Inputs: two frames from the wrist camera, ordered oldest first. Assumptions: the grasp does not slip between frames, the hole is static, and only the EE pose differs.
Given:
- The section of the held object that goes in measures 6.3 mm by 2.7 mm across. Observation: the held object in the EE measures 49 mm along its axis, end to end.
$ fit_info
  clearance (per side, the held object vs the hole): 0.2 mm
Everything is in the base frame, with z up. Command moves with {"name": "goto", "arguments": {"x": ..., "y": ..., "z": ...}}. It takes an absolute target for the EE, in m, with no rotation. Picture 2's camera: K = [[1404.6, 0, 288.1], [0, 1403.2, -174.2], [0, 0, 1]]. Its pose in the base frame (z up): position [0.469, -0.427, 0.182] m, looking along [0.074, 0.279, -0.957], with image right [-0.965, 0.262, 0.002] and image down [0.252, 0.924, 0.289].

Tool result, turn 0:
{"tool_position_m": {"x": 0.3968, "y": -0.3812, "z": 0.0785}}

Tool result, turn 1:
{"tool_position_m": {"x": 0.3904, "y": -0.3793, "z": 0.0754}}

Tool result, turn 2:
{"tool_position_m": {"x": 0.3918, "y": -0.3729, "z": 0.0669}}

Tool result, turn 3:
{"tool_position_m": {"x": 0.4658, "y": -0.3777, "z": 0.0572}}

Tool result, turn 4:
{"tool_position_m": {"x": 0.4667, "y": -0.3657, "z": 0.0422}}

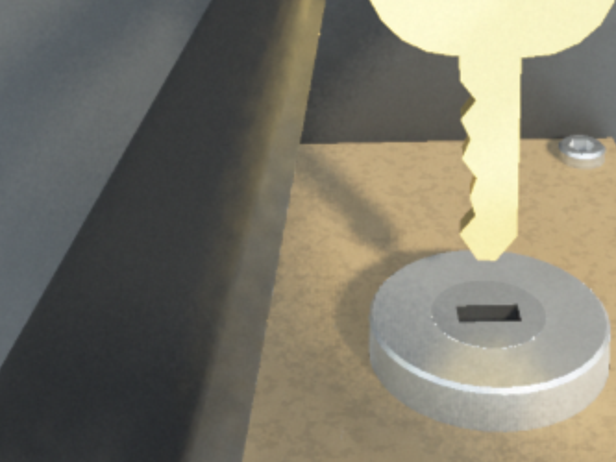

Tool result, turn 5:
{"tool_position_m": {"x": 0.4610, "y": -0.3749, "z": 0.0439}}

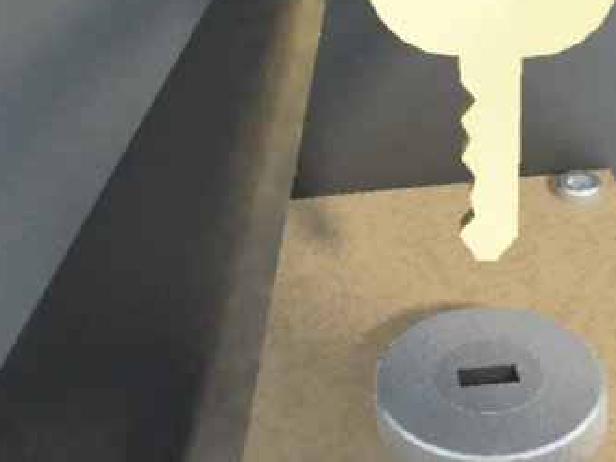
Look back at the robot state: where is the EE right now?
{"x": 0.4610, "y": -0.3749, "z": 0.0439}
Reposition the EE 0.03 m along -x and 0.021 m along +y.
{"name": "goto", "arguments": {"x": 0.4310, "y": -0.3539, "z": 0.0439}}
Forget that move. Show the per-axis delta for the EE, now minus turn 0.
{"x": 0.0642, "y": 0.0063, "z": -0.0346}
